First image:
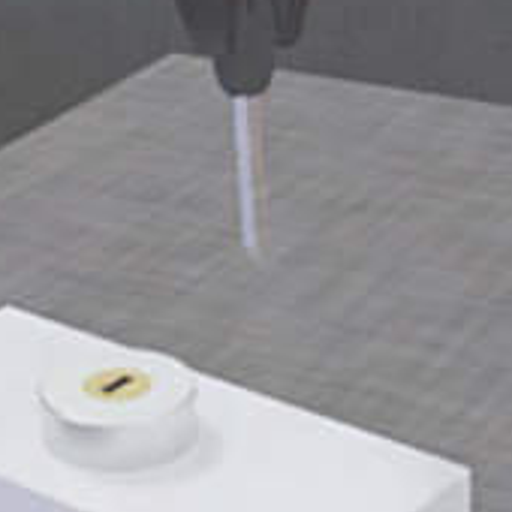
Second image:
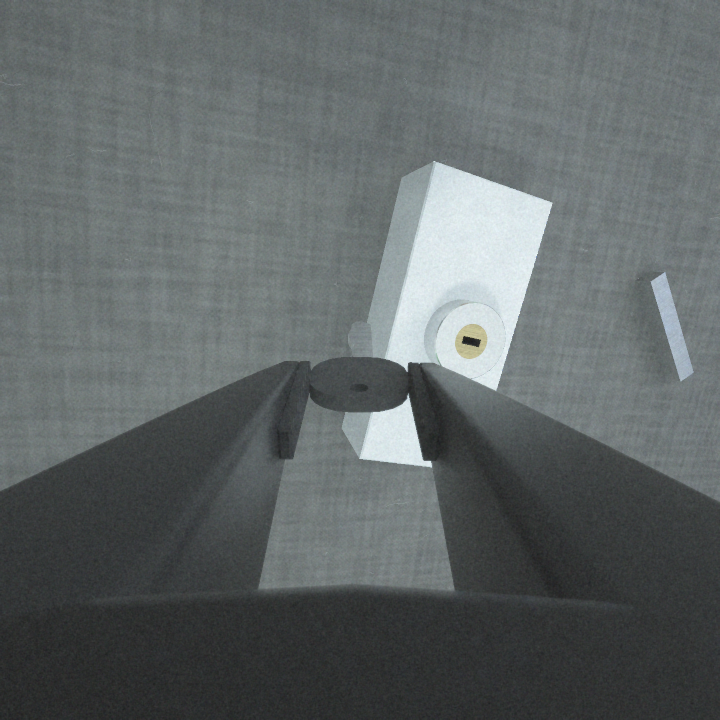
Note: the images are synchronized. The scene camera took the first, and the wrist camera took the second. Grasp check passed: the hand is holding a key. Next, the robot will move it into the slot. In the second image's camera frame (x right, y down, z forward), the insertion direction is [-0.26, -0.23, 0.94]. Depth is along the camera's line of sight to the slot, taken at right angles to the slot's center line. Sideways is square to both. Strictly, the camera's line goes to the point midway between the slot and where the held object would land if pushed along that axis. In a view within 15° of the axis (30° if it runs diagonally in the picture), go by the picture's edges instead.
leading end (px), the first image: (258, 257)
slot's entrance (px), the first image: (116, 385)
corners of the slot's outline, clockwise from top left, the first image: (97, 390), (124, 375), (136, 379), (109, 395)
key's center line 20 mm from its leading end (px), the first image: (251, 154)
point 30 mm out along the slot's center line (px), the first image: (108, 232)
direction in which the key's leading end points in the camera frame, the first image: [0.08, 0.99, 0.13]
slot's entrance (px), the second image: (471, 341)
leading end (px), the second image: (359, 325)
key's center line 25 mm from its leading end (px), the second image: (359, 354)
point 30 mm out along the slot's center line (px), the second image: (520, 359)
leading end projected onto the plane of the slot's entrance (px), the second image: (353, 322)
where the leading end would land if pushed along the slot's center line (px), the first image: (259, 294)
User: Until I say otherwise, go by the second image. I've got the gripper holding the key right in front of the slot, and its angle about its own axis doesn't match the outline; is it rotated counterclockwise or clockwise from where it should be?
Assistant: It's rotated 14° counterclockwise from where it should be.
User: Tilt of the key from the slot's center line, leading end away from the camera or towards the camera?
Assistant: away
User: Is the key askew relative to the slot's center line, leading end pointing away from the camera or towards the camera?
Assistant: away
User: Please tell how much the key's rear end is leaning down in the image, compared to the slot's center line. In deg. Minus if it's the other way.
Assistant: 14
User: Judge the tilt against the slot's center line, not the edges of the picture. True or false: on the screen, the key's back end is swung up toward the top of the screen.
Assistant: False
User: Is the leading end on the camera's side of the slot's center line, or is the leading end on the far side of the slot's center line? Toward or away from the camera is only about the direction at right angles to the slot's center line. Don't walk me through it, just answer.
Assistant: camera's side
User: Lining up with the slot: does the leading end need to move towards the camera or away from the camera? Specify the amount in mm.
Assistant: 43.5 mm away
